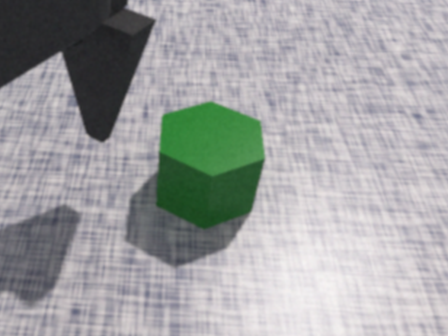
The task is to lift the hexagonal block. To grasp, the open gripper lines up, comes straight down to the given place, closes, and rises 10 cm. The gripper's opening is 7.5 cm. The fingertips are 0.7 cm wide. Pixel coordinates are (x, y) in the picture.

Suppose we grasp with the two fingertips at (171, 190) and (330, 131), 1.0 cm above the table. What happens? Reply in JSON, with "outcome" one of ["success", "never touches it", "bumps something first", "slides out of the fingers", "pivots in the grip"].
{"outcome": "bumps something first"}
